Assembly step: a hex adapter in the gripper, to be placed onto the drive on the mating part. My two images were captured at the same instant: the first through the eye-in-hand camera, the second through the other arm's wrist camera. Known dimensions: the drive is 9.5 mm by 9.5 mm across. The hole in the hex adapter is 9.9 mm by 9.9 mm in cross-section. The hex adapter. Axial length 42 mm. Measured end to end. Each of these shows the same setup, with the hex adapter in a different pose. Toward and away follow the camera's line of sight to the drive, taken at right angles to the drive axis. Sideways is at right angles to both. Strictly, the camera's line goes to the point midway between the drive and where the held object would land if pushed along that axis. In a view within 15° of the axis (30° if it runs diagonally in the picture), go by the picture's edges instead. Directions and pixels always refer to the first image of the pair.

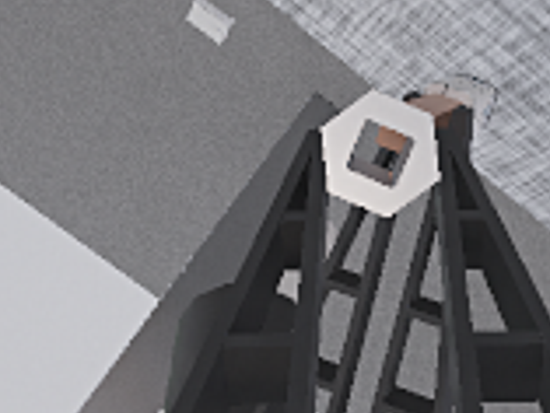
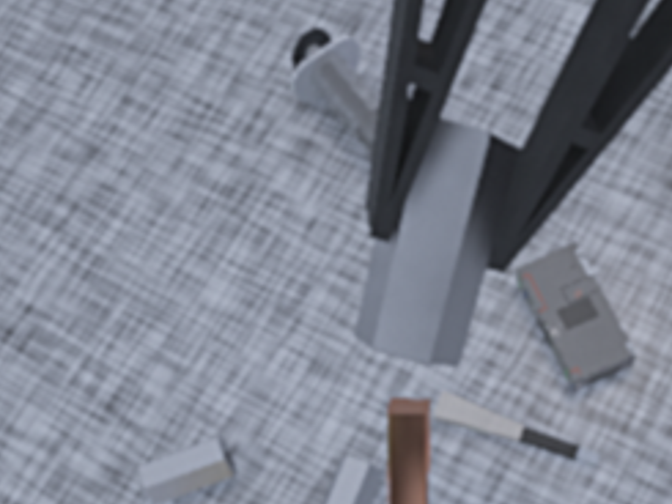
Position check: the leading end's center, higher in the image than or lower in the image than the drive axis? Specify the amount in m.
0.0007 m lower

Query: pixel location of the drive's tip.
(399, 131)

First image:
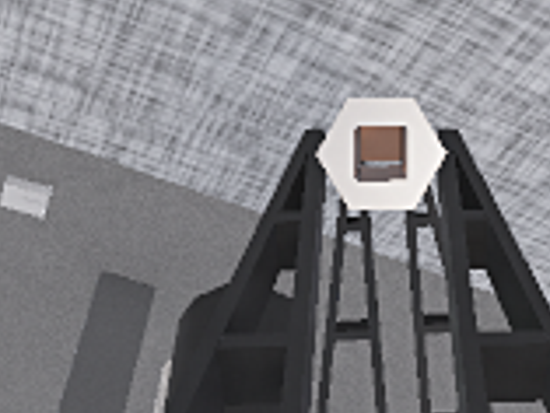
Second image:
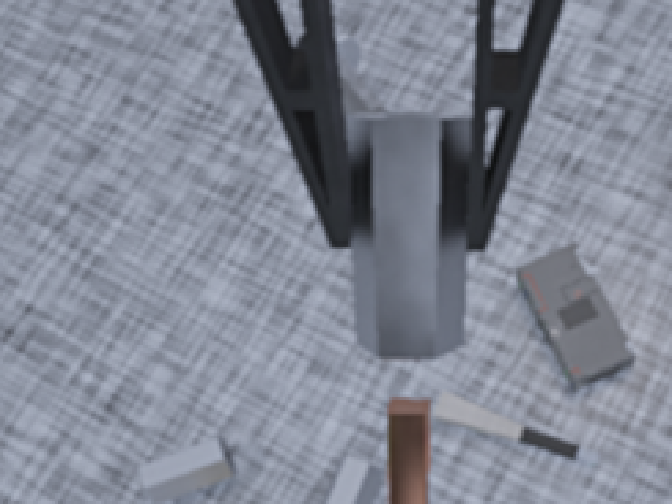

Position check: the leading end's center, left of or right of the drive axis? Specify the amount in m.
0.0000 m

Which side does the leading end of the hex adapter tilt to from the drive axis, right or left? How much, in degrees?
0°

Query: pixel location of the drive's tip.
(381, 140)

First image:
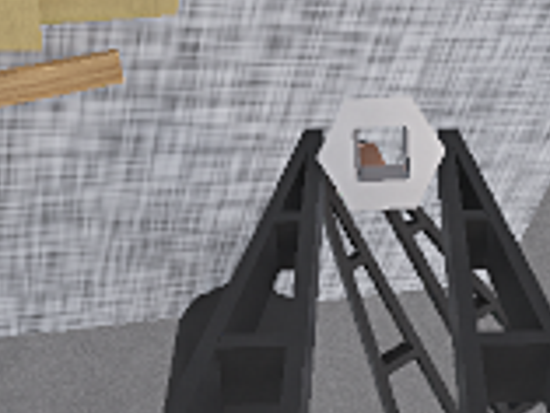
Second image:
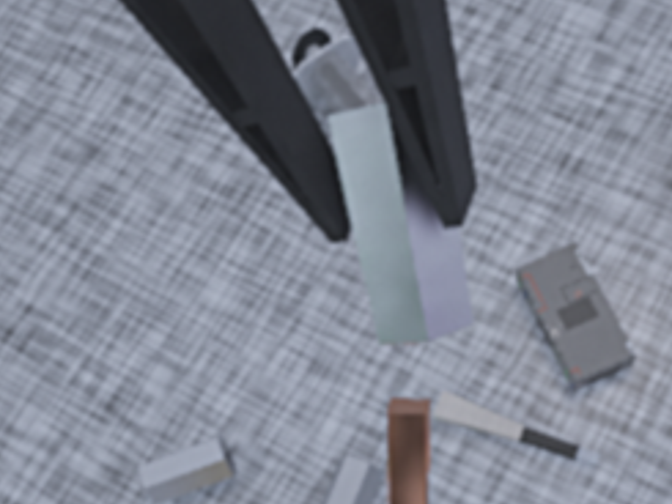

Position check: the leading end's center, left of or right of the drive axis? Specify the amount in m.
0.0009 m right

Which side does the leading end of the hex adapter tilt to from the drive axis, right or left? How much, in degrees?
10° right

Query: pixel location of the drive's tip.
(365, 165)

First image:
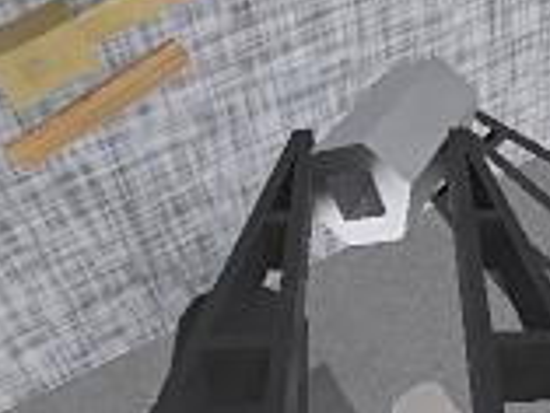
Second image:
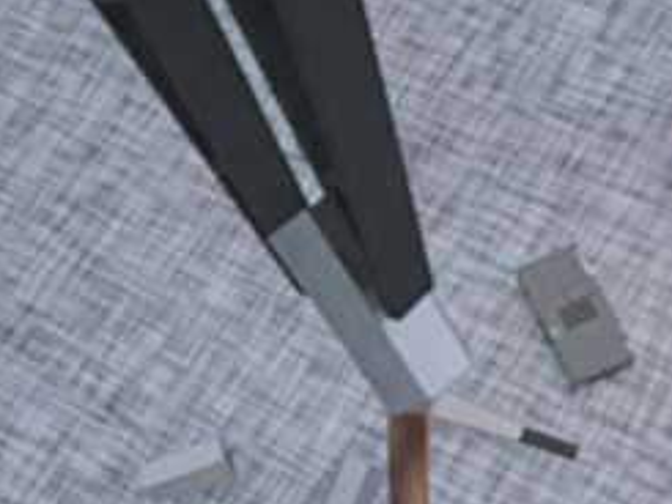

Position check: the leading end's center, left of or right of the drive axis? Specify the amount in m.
0.0043 m right

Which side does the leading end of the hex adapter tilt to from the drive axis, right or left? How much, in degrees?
24° right

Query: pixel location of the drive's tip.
(410, 112)
